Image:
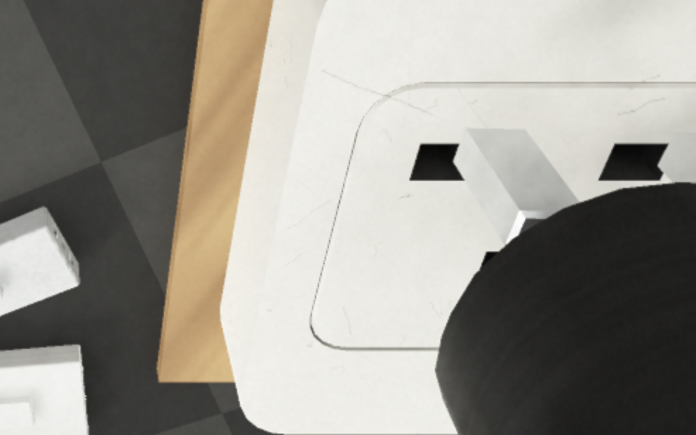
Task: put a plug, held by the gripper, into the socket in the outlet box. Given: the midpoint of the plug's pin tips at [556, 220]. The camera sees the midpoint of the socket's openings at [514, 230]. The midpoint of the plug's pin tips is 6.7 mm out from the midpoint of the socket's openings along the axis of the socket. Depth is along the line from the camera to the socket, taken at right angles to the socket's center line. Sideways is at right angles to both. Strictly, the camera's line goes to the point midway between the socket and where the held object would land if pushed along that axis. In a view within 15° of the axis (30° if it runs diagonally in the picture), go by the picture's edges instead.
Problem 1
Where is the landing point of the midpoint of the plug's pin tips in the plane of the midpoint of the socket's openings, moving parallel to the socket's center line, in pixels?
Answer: [533, 187]
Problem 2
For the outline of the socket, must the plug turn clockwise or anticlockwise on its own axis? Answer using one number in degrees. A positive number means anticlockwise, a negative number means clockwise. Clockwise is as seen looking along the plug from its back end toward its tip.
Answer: 1
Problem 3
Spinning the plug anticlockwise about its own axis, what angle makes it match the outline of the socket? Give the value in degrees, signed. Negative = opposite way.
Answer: 1
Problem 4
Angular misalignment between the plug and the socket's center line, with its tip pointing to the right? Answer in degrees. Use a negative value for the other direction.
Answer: 0
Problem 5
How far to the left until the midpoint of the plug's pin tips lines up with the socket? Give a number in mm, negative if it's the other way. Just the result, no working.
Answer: 4.2
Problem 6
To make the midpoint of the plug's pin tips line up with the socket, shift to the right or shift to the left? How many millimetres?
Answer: Left, 4.2 mm
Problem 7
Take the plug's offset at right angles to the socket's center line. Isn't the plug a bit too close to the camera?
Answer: Yes
